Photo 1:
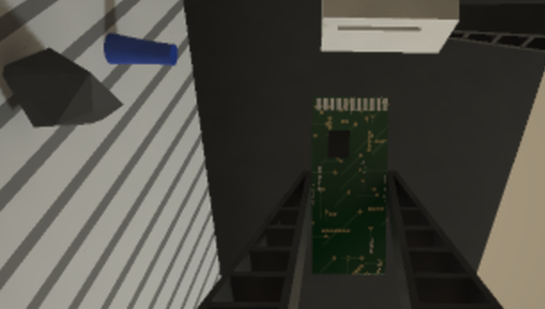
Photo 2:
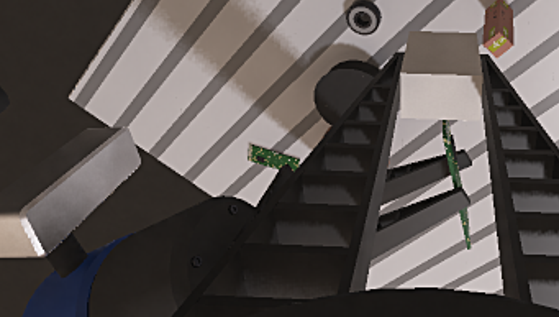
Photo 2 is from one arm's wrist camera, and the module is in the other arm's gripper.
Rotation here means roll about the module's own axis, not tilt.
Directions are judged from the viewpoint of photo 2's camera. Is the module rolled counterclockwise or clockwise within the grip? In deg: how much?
counterclockwise, 6°
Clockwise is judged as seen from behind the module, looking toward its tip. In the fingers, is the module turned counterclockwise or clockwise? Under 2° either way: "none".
clockwise
